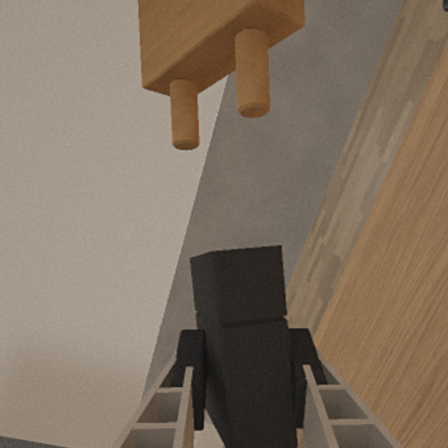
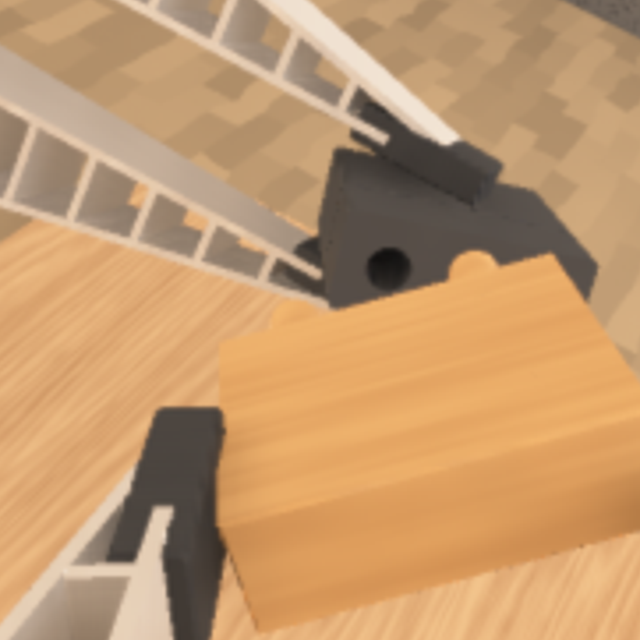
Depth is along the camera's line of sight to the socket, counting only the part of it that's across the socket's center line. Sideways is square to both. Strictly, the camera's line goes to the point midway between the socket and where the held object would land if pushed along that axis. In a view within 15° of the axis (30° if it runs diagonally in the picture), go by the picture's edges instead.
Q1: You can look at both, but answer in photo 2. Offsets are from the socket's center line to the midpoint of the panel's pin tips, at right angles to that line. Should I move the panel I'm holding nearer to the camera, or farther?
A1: I should move it farther.
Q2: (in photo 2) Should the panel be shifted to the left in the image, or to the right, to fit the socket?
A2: It should be shifted to the right.
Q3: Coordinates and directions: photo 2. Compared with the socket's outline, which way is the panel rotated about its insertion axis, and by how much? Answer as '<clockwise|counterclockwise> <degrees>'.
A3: counterclockwise 27
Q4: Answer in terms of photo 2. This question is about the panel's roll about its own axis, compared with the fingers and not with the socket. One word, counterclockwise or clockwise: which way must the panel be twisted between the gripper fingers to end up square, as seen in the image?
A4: clockwise
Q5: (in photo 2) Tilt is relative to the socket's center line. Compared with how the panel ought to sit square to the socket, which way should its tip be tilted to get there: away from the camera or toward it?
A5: Away from the camera
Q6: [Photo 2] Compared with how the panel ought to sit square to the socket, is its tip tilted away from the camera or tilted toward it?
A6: Toward it
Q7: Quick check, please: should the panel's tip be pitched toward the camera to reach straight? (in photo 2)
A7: No
